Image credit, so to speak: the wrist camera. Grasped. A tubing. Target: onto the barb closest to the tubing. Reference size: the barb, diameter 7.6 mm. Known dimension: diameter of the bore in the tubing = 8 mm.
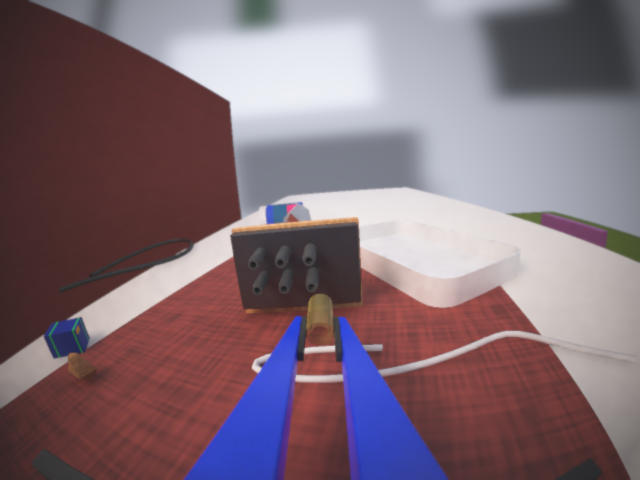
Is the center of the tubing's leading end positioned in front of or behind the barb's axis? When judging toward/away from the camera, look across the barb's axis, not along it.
in front

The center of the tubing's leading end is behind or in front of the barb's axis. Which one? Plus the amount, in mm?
1.7 mm in front

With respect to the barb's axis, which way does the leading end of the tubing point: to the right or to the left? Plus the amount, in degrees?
0°

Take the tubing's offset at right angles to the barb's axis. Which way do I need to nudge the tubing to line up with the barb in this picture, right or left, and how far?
Left, 5.0 mm
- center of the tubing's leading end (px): [320, 304]
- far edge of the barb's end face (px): [311, 292]
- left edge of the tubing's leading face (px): [308, 303]
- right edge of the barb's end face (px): [316, 287]
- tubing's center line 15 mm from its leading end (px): [320, 319]
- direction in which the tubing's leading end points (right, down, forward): [0.03, -0.24, 0.97]
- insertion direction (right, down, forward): [0.03, -0.23, 0.97]
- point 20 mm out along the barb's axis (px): [310, 303]
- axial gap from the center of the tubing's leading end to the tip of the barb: 24.2 mm
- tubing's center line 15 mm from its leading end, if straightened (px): [320, 319]
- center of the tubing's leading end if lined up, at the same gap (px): [309, 306]
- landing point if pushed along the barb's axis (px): [320, 284]
